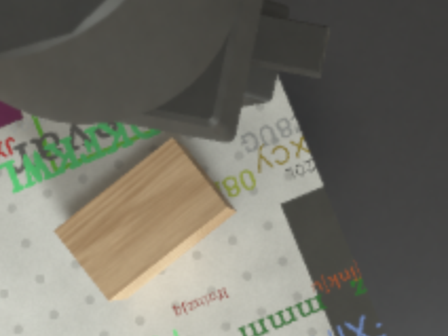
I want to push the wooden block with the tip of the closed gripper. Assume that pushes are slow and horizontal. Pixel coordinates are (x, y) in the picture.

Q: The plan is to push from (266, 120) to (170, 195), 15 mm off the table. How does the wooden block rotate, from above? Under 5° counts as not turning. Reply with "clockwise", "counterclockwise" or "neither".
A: neither
